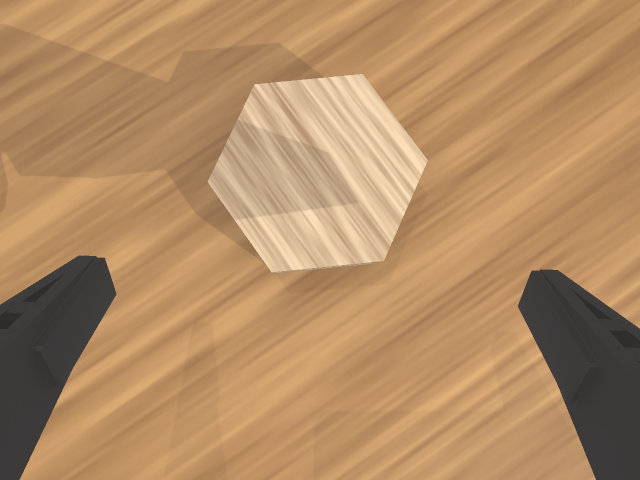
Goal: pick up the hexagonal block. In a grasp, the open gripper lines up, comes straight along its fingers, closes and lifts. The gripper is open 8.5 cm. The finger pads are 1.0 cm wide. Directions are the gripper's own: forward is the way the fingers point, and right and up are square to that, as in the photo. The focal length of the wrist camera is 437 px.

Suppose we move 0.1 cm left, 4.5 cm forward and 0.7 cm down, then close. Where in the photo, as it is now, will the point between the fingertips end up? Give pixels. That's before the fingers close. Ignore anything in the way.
(318, 202)

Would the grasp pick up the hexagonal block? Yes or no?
Yes

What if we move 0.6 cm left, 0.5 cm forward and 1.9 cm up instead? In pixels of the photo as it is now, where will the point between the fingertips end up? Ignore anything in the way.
(288, 187)

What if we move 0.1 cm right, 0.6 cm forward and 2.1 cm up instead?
(325, 178)

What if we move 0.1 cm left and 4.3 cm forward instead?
(316, 183)

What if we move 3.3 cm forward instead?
(320, 201)
